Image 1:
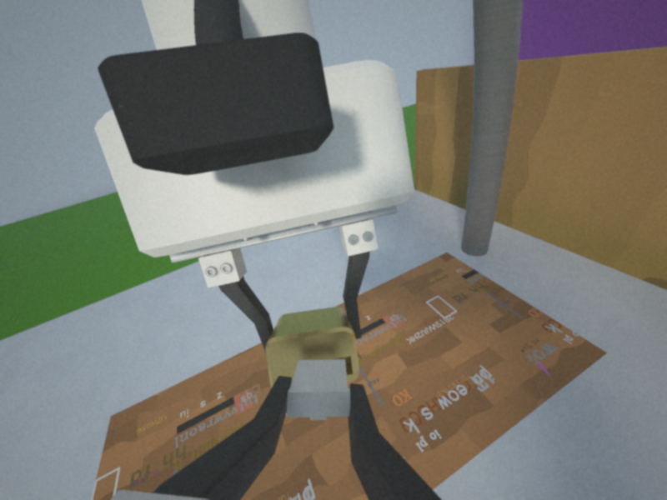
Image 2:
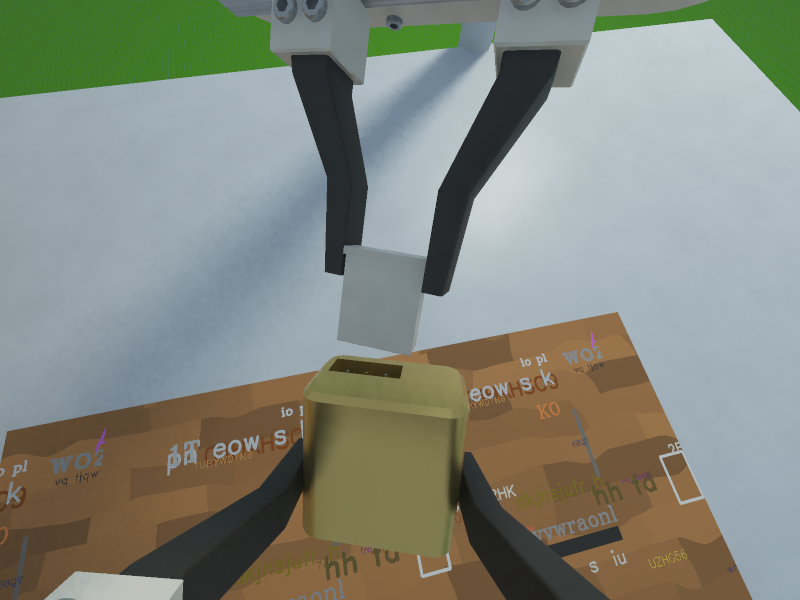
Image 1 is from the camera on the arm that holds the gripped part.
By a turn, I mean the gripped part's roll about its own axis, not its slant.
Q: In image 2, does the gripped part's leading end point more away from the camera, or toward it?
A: Away
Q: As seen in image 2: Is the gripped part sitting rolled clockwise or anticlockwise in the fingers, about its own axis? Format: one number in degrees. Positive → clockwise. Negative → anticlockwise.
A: -7
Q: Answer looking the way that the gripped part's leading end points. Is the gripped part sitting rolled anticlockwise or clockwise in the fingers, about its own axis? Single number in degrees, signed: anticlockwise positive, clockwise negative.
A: 7
